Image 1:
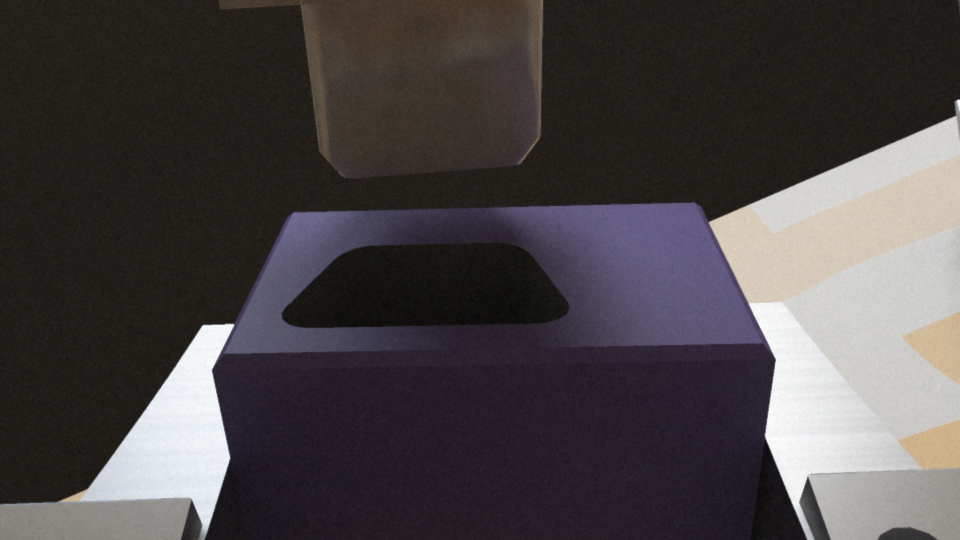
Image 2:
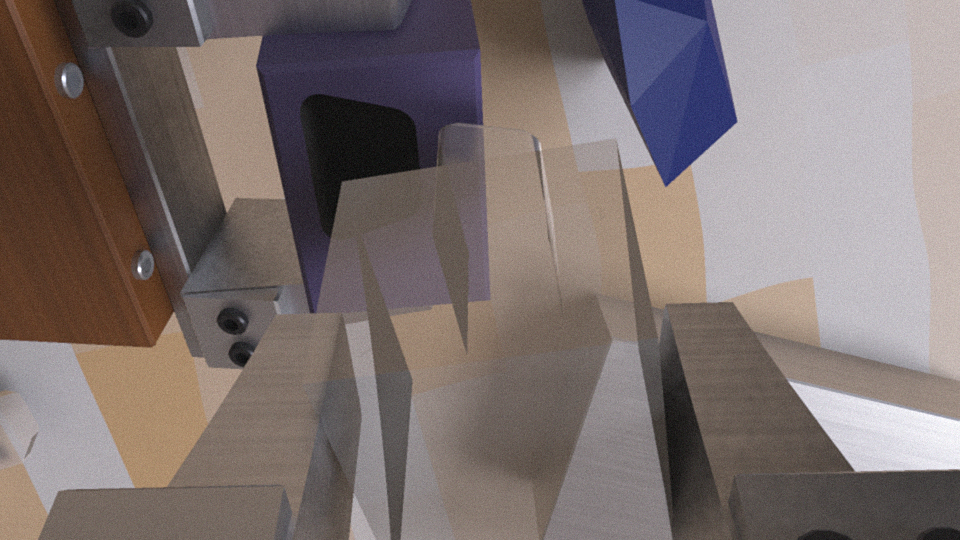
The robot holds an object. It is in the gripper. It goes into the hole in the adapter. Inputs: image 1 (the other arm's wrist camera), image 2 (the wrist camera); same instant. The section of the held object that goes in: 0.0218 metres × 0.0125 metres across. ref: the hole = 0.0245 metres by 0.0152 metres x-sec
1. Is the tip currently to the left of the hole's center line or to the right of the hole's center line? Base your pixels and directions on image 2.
right
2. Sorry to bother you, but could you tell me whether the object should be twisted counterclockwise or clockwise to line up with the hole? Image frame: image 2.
Clockwise
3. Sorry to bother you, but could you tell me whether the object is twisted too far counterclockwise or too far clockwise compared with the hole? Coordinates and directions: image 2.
Counterclockwise
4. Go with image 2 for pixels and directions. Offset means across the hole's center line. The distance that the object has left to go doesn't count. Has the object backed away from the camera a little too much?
No
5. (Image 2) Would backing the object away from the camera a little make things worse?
No
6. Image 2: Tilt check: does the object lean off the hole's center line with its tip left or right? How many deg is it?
right, 5.0 degrees
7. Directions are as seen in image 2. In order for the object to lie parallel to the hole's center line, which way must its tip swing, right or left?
left
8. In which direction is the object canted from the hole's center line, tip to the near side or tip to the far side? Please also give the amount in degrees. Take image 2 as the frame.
near side, 1.0 degrees
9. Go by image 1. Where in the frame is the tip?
(428, 149)
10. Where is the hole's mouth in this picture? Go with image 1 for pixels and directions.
(429, 281)
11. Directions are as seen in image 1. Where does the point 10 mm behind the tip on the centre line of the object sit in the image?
(423, 57)
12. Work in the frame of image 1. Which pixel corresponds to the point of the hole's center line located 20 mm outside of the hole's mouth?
(413, 59)
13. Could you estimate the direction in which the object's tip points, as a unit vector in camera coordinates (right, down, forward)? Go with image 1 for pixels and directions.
[0.02, 0.84, 0.54]
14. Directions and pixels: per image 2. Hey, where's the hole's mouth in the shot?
(365, 168)
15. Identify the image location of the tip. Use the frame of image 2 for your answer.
(499, 175)
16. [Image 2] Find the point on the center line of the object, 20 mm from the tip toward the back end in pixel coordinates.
(502, 272)
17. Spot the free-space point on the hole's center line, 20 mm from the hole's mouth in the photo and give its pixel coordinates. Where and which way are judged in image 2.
(363, 258)
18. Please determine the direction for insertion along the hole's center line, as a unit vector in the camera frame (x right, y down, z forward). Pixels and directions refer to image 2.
[-0.09, -0.64, 0.76]
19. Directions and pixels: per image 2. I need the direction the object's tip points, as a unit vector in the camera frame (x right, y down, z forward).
[0.00, -0.66, 0.75]
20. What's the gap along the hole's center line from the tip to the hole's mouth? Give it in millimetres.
5.7 mm
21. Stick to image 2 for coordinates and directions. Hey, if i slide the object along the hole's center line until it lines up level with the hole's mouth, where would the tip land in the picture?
(495, 152)
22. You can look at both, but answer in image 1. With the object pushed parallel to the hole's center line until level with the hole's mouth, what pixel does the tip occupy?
(431, 200)
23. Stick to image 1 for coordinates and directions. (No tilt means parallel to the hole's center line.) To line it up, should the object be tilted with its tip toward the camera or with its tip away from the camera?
Tilt it 5.1° with its tip toward the camera.
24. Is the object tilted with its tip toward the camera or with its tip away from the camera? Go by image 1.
It's tilted 5.1° with its tip away from the camera.
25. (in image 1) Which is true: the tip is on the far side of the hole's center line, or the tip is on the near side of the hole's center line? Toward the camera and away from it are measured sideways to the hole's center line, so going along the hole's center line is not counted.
far side
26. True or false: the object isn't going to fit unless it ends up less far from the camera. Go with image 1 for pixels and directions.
True
